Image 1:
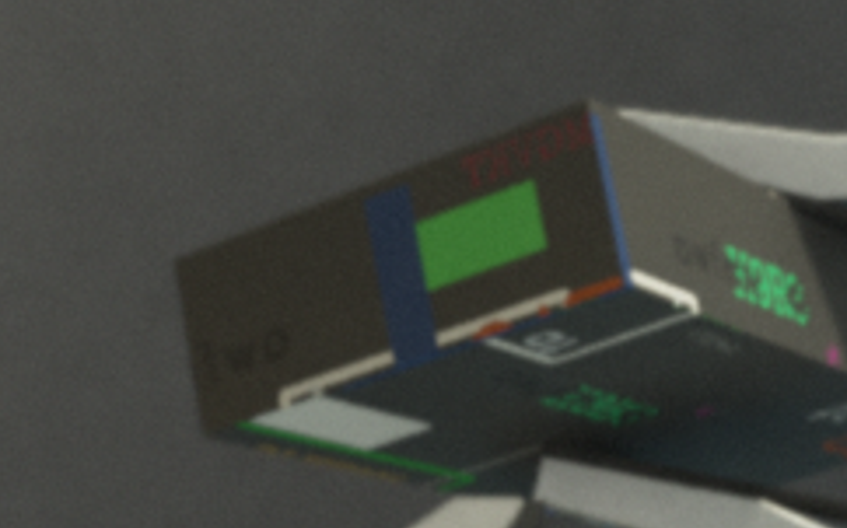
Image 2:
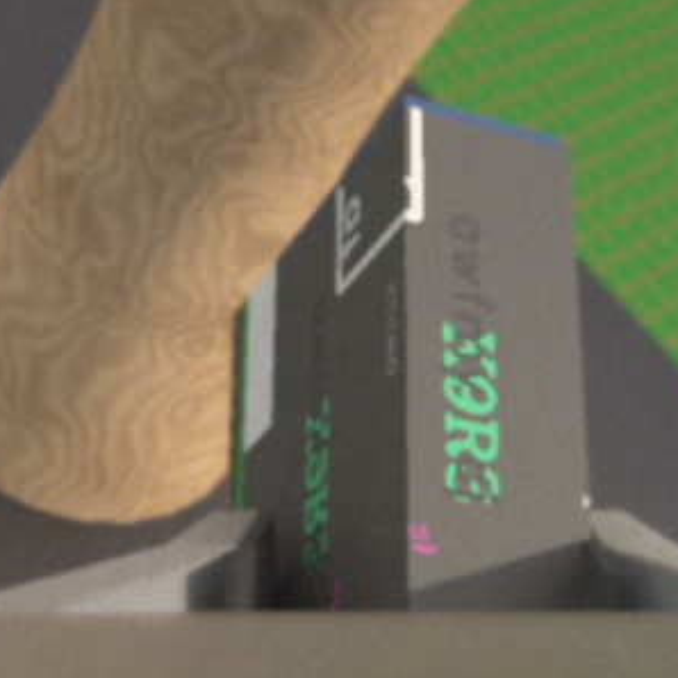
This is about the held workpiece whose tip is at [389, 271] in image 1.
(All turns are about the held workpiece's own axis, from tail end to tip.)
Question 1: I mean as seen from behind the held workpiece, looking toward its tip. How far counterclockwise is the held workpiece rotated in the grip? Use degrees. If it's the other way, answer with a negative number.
-25.5
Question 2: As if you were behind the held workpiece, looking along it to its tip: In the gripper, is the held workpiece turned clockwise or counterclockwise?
Clockwise
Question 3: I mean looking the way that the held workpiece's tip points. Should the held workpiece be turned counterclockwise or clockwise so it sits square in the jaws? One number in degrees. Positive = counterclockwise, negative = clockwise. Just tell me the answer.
25.5
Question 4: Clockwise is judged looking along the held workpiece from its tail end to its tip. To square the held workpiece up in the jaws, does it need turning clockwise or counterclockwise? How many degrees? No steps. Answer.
25.5 degrees counterclockwise
